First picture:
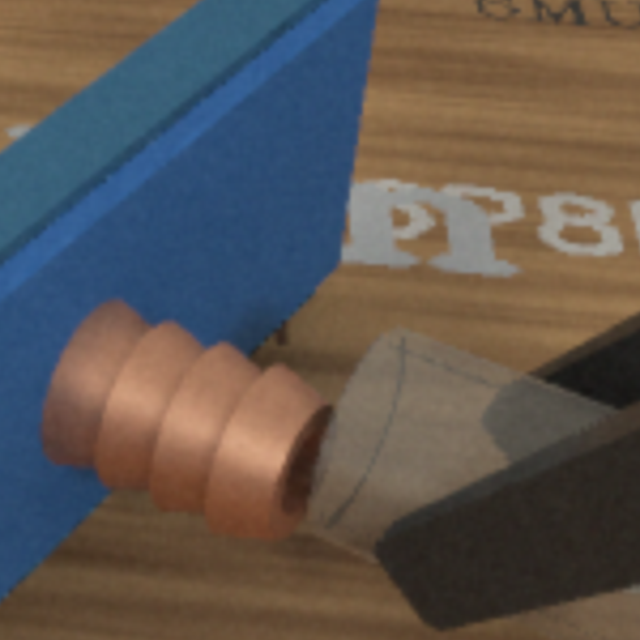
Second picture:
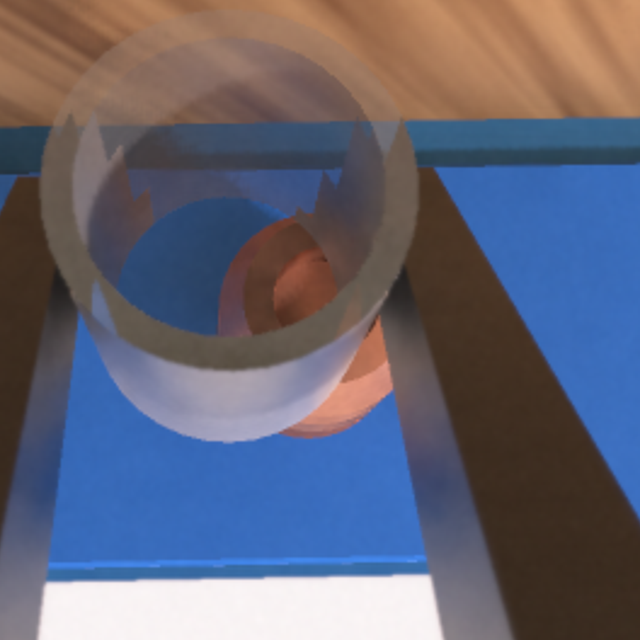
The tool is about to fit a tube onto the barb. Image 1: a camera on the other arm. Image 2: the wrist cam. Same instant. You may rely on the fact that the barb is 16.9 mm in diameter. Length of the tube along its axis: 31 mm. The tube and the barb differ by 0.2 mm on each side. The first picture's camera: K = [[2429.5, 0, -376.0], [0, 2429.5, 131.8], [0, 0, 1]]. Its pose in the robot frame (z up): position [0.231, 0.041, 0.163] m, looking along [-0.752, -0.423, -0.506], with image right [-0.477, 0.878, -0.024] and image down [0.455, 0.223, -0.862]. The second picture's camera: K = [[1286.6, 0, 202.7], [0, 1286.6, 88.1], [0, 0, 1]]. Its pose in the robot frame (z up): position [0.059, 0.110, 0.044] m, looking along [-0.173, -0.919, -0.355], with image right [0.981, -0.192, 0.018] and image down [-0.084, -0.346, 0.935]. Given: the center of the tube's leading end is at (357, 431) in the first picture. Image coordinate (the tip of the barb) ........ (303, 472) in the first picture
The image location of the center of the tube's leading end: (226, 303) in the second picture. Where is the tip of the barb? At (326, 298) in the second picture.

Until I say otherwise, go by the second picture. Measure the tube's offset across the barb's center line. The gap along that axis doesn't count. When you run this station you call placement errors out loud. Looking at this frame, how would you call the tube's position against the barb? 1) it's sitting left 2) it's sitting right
1
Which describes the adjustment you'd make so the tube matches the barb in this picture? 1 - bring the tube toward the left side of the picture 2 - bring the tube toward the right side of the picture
2
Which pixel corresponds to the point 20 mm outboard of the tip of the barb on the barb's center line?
(355, 235)
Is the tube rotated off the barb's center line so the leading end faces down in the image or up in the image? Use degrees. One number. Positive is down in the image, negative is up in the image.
+1
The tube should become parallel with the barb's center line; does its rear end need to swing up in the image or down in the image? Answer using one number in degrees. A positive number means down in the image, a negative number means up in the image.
+1
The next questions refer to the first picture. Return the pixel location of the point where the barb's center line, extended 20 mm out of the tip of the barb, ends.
(518, 562)
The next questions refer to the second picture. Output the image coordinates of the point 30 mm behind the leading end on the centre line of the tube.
(228, 185)
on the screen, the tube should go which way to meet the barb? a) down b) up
b
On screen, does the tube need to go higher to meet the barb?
Yes
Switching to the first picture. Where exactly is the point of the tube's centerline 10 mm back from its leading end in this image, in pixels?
(462, 474)
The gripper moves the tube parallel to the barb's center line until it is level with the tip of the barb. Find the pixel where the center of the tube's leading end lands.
(343, 425)
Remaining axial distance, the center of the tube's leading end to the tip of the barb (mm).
1.4 mm
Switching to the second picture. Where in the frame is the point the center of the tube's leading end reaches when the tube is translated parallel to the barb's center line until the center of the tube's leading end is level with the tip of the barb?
(226, 307)
